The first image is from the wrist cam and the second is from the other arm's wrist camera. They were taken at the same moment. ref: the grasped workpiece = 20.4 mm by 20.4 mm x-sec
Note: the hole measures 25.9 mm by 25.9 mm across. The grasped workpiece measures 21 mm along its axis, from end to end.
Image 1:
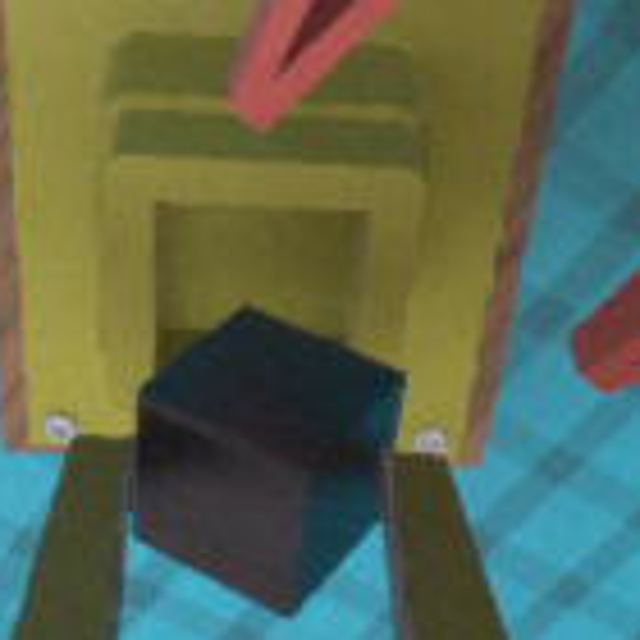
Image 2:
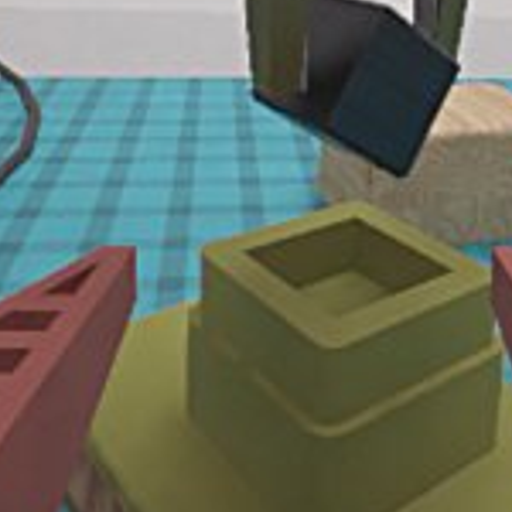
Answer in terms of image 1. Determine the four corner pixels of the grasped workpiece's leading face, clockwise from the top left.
(254, 309), (403, 372), (380, 505), (243, 440)

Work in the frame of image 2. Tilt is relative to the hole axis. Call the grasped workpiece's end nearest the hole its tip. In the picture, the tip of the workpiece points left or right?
left

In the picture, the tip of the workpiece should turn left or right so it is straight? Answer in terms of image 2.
right

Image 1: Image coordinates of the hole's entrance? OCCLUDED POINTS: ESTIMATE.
(257, 297)

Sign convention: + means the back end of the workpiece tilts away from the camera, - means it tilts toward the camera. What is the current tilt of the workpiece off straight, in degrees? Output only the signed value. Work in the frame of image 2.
+22

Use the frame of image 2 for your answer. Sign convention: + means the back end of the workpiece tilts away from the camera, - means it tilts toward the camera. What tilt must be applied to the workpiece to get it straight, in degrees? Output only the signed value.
-22

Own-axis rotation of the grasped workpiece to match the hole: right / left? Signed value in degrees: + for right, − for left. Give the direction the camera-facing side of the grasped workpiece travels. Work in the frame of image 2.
1

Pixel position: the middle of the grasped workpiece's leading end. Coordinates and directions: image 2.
(324, 139)

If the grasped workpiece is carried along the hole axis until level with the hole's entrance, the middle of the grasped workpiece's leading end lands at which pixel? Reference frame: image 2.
(318, 273)

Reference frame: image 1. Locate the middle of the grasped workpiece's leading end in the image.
(318, 408)

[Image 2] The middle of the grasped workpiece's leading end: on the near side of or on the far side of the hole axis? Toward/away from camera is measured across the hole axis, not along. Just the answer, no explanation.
Near side

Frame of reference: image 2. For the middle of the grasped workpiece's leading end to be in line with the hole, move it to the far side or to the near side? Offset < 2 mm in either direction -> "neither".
Far side

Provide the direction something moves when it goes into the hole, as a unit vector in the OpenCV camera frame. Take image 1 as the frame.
[-0.01, -0.62, 0.78]

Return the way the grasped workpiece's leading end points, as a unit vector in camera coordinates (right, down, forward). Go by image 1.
[0.54, -0.49, 0.68]

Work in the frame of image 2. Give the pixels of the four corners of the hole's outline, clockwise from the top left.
(241, 251), (355, 216), (454, 270), (334, 319)

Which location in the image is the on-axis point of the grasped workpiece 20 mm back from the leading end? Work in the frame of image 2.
(381, 31)

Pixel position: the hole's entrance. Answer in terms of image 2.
(346, 260)

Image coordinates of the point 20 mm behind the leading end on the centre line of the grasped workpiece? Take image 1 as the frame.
(218, 503)

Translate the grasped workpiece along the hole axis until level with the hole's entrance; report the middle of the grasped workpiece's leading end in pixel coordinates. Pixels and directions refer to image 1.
(310, 294)

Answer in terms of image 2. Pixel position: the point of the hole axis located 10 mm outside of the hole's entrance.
(349, 205)

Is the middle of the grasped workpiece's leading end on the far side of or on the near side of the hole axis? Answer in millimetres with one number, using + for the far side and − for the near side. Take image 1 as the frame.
-0.1
